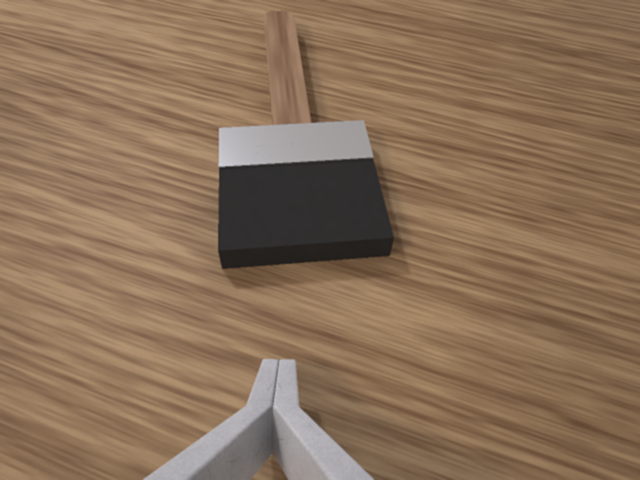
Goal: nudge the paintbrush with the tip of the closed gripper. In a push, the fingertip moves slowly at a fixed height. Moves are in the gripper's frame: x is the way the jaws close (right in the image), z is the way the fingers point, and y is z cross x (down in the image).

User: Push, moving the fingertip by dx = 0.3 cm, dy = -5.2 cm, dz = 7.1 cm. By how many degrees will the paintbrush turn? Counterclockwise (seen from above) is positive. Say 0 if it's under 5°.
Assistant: 0
